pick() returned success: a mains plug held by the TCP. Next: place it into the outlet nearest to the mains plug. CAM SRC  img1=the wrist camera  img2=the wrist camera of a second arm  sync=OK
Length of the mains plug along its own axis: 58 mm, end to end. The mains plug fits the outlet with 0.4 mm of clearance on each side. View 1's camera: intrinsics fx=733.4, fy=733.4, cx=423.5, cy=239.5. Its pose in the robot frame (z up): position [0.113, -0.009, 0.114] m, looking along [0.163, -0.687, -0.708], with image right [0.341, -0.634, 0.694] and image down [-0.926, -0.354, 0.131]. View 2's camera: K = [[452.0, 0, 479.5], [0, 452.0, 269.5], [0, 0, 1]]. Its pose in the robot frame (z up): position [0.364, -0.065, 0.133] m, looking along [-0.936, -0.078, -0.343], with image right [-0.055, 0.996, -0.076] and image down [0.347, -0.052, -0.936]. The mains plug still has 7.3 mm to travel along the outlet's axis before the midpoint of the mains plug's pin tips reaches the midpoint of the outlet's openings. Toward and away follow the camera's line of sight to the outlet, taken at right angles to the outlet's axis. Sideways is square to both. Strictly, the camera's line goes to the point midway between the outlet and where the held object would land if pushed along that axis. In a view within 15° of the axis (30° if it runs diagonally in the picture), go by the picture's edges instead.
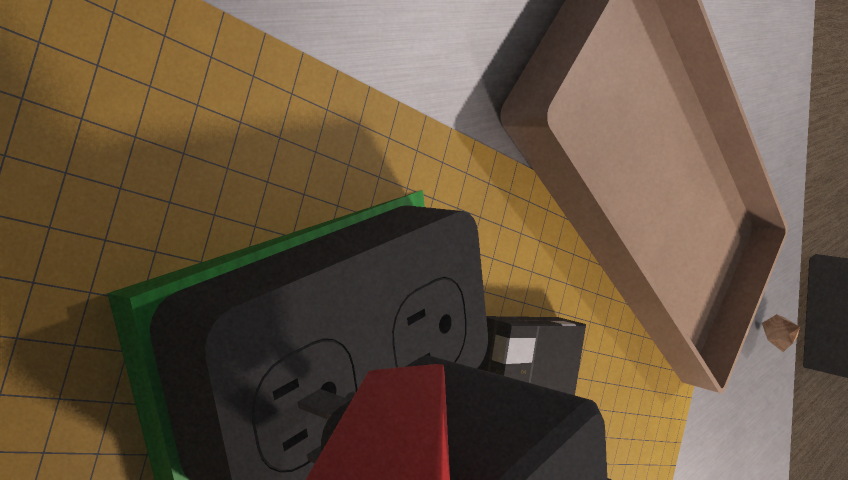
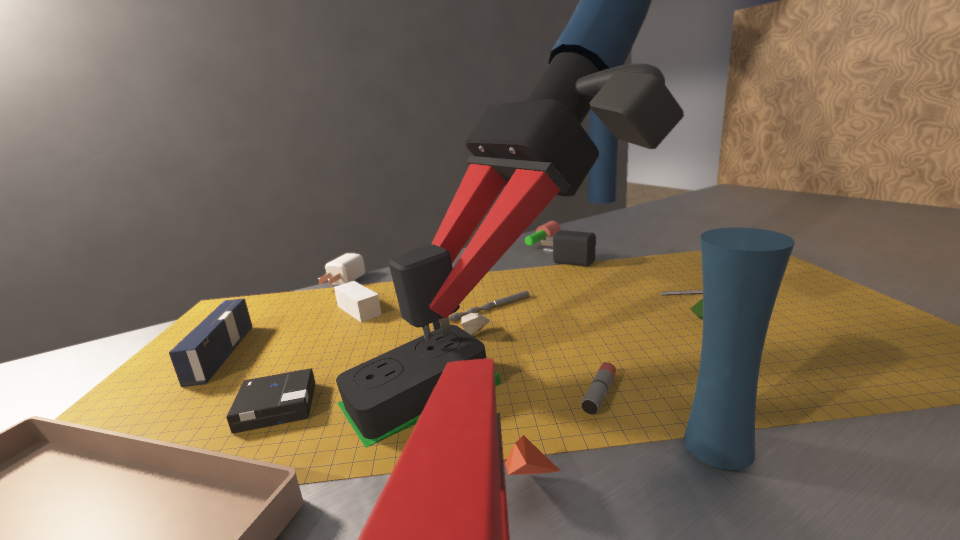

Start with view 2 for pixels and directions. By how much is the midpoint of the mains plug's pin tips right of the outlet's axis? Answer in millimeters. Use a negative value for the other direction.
-0.1
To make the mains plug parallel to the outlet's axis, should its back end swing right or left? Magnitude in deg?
0 degrees
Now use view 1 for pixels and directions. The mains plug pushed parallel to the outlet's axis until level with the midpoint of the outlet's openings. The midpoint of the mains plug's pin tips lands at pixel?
[308, 404]
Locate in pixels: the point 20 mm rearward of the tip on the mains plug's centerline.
[396, 438]
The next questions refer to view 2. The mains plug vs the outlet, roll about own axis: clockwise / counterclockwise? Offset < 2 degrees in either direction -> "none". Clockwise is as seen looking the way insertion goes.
none
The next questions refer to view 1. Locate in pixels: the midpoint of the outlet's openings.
[308, 404]
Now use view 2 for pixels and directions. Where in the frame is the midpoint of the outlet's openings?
[438, 344]
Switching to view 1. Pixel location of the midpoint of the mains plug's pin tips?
[330, 413]
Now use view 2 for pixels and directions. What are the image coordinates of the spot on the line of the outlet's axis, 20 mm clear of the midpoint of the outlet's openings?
[432, 318]
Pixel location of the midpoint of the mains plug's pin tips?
[436, 335]
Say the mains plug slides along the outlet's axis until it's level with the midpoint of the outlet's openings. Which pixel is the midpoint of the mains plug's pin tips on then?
[438, 344]
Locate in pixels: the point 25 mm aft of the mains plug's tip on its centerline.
[428, 302]
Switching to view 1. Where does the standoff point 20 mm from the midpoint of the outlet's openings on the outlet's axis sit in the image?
[370, 428]
